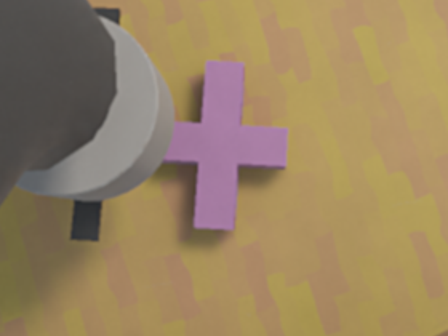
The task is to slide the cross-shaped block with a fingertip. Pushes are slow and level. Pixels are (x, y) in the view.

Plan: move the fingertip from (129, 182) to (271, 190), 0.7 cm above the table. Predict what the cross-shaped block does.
It slides, and turns counterclockwise by about 45° (seen from above).
